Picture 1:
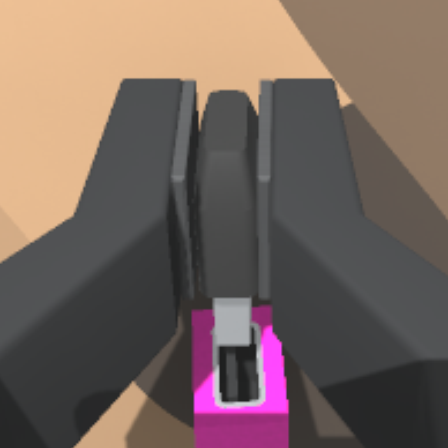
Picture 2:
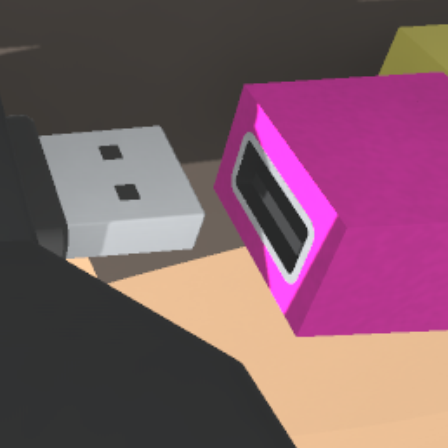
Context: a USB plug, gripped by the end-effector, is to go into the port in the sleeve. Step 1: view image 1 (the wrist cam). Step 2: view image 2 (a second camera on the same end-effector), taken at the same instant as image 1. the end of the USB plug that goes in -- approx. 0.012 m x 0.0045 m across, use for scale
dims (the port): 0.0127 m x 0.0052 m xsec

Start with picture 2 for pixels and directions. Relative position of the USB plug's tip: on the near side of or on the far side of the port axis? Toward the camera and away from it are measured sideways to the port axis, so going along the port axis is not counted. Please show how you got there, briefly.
Picture 2: tip at (177, 184), port at (268, 204)
Picture 1: tip at (234, 310), port at (238, 363)
Let g be the gap along the axis, d the offset away from picture 2's camera, and s the offset downward in picture 2
s ≈ -2.2 mm
In picture 2 it looks 7.2 mm out along the axis: 0.9 g + 0.43 d + 0.01 s = 7.2
In picture 1 it looks -0.2 mm across the axis (right is positive): -0.67 d - 0.74 s = -0.2
Solving: g = 6.7 mm, d = 2.7 mm
So: far side
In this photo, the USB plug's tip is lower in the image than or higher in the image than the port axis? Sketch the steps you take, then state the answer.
Tip at (177, 184), port at (268, 204)
Gap along the axis ≈ 6.7 mm
Pushed straight in, it lands at (252, 180)
Its miss has a component of 24.9 px toward the top of the picture
Scale that way ≈ 11.26 px/mm
Offset = 24.9 / 11.26 = 2.2 mm
So: higher
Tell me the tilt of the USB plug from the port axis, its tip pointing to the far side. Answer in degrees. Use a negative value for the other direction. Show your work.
If it were straight, the USB plug would be seen about 70° from end-on
It's seen about 69° from end-on
Its tail end leans 70 - 69 = 1° to the near side, so its tip points to the far side
So: 1
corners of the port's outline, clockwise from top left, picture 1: (217, 328), (254, 325), (260, 400), (220, 403)
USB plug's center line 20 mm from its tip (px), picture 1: (230, 203)
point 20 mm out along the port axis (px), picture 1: (234, 258)
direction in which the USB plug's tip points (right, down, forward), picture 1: [0.00, 0.77, 0.63]
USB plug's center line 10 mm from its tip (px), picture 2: (67, 194)
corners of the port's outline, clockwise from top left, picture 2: (248, 137), (310, 231), (290, 277), (234, 182)
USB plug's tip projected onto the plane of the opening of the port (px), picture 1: (235, 342)
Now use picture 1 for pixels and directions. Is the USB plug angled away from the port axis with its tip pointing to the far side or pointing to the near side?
far side
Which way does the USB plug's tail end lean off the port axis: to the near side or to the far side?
near side
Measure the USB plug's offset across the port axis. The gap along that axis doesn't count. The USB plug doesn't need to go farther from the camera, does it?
No, it doesn't.
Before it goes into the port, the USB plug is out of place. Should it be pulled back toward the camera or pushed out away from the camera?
Pulled back
